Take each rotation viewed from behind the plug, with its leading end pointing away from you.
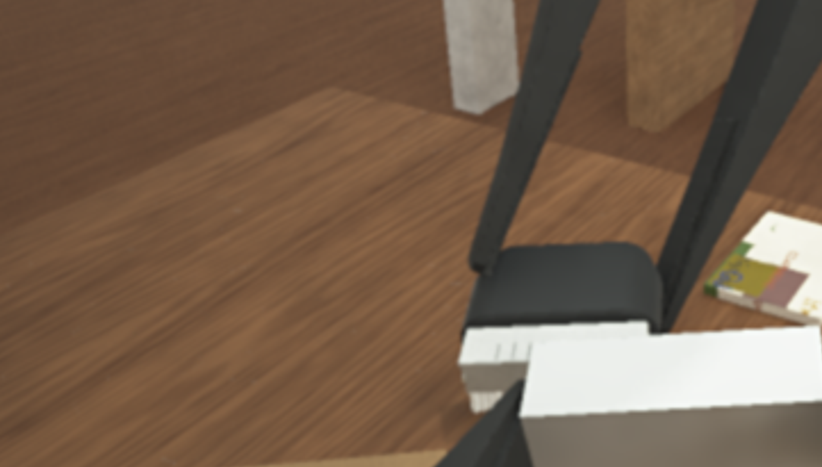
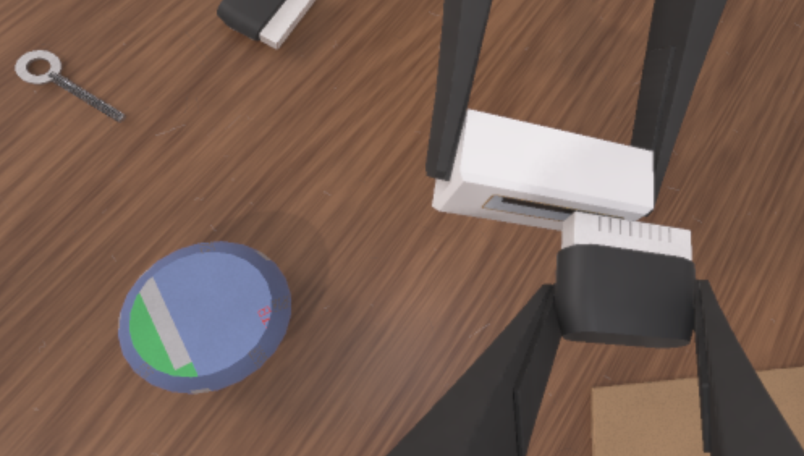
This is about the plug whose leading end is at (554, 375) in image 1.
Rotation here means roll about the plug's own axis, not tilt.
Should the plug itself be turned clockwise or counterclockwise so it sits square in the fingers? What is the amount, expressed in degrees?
Counterclockwise, 31 deg
